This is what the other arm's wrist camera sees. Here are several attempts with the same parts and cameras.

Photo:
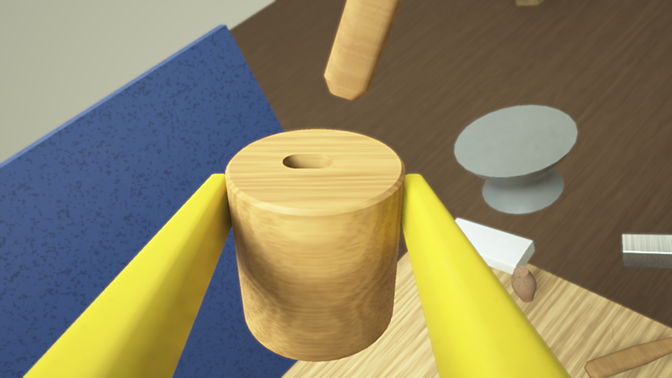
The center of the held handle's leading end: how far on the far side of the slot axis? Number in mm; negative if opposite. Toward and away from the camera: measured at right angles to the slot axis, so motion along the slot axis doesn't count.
10.0
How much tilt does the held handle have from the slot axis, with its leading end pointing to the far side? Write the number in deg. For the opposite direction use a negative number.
1.5
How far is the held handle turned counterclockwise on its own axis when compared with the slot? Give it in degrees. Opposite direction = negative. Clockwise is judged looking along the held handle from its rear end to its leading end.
0.0
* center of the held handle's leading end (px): [343, 94]
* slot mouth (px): [307, 161]
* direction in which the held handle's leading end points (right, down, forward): [-0.30, 0.81, 0.50]
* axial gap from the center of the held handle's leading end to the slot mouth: 17.2 mm

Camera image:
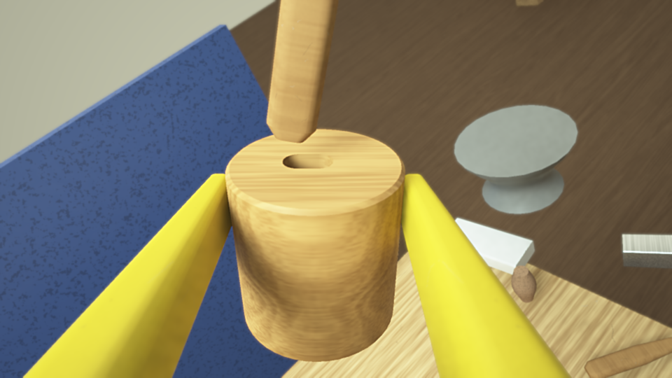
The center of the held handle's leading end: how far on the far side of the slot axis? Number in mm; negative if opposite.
-1.4
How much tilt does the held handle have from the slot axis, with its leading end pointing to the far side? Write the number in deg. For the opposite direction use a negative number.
-1.7
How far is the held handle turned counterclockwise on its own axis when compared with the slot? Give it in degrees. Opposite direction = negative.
0.8
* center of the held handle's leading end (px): [289, 138]
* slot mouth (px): [307, 161]
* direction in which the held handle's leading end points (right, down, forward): [-0.18, 0.87, 0.46]
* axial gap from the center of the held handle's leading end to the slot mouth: 8.3 mm
